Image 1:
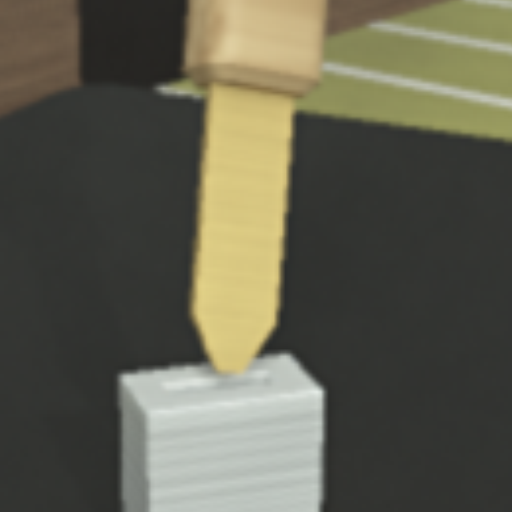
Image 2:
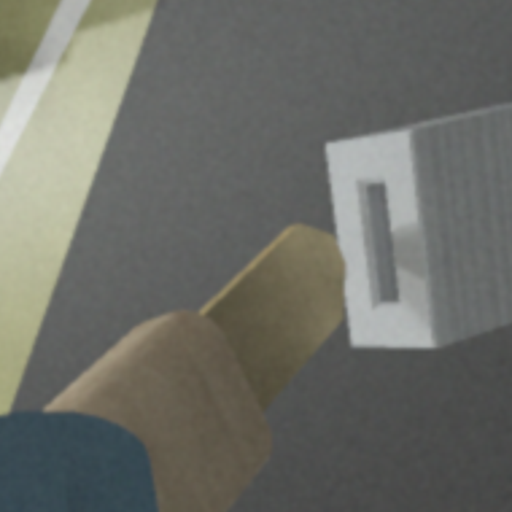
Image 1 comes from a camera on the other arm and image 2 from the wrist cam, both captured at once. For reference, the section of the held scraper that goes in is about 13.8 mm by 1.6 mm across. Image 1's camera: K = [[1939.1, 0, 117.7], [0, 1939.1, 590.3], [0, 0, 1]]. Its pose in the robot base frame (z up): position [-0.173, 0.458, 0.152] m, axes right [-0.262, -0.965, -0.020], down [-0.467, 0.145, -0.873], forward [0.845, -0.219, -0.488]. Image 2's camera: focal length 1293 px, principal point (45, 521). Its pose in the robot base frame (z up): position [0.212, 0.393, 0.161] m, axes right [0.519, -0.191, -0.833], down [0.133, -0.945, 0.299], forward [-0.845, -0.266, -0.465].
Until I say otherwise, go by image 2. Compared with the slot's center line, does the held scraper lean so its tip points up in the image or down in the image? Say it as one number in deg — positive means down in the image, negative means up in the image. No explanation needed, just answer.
-15

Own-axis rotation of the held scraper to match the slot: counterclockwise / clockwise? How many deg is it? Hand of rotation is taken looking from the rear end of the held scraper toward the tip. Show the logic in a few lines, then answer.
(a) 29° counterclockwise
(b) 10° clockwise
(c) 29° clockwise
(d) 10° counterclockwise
Across its tip, its midline runs from (331, 236) to (344, 264)
Matched to the slot, that would run from (333, 235) to (341, 265)
So it's rolled about 10° counterclockwise
Answer: b

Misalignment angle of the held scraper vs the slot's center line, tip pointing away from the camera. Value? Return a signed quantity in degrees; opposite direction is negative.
22

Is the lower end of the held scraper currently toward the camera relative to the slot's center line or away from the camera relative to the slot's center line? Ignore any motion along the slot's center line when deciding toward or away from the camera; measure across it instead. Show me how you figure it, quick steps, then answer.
Image 2: tip at (337, 250), slot at (378, 244)
Image 1: tip at (228, 372), slot at (220, 382)
Let g be the gap along the axis, d the offset away from image 2's camera, and s the offset downward in image 2
s ≈ -0.7 mm
In image 2 it looks 5.2 mm out along the axis: 0.71 g + 0.7 d = 5.2
In image 1 it looks 1.5 mm out along the axis: 0.92 g - 0.35 d + 0.18 s = 1.5
Solving: g = 3.3 mm, d = 4.1 mm
Answer: Away
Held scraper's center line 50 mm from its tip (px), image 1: (255, 33)
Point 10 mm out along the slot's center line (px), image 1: (221, 320)
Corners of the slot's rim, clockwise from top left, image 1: (168, 384), (266, 371), (273, 380), (174, 392)
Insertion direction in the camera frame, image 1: [0.02, 0.87, 0.49]
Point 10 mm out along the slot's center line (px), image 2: (322, 260)
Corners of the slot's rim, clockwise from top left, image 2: (361, 185), (381, 183), (395, 303), (376, 304)
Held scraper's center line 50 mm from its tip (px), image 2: (172, 424)
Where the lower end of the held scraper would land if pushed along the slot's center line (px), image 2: (355, 245)
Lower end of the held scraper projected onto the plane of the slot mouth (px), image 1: (228, 392)
